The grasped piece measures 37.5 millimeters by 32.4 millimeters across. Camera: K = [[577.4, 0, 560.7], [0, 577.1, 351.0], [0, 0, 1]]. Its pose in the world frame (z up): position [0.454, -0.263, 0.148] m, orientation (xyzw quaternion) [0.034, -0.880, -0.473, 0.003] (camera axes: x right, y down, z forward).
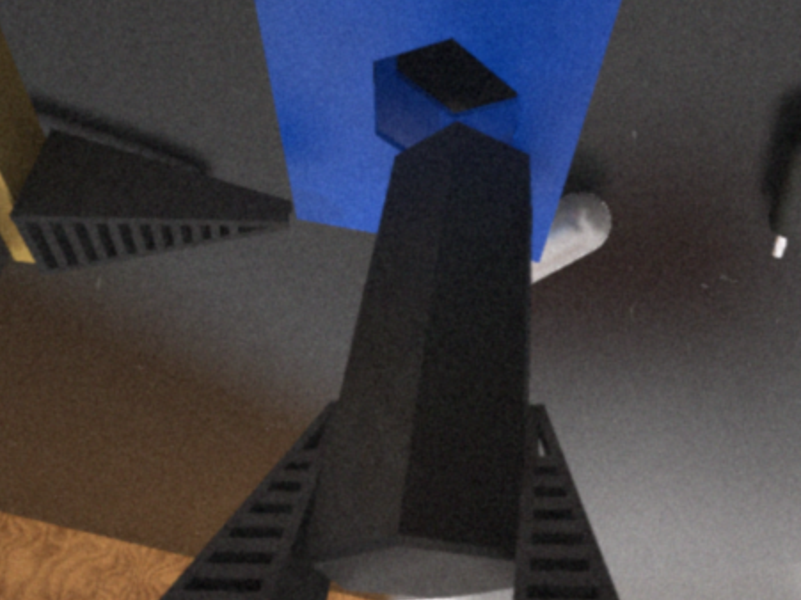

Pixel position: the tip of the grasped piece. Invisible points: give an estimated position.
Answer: (467, 183)
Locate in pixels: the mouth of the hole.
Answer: (446, 116)
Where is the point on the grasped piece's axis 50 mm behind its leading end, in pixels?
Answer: (449, 343)
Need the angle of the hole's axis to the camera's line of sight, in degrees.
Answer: 36°
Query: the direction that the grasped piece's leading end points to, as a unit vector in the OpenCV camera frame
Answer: [-0.02, -0.83, 0.56]
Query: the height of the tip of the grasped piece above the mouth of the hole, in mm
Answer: 7.6 mm
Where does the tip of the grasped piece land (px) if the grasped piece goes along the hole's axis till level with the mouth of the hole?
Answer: (471, 163)
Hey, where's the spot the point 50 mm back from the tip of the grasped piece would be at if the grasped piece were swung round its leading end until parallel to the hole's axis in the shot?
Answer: (439, 344)
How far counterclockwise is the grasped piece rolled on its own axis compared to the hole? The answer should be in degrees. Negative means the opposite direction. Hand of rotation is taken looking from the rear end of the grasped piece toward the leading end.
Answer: 13
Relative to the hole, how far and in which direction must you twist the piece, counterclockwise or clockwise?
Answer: Twist it 13° clockwise.
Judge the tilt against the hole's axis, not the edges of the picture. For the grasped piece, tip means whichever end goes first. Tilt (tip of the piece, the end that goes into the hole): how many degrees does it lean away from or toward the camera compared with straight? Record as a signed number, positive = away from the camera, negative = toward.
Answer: 2°
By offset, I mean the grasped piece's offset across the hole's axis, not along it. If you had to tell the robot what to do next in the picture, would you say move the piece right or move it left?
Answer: I'd say move it left.
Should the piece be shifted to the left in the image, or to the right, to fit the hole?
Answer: It should be shifted to the left.
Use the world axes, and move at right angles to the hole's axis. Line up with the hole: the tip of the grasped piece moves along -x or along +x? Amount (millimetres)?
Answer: +x, 5.2 mm
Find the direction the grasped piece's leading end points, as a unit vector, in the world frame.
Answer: [0.04, 0.02, -1.00]
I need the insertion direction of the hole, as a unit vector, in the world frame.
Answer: [0.00, 0.00, -1.00]
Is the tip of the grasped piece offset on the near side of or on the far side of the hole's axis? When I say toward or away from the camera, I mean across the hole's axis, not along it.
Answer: far side
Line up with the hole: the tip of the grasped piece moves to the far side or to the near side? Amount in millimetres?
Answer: near side, 11.9 mm
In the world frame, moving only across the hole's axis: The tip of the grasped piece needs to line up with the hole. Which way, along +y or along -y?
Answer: -y
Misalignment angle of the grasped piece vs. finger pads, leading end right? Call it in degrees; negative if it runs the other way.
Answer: -2
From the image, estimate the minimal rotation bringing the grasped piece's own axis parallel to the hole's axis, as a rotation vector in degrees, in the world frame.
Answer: [-1, 2, 0]
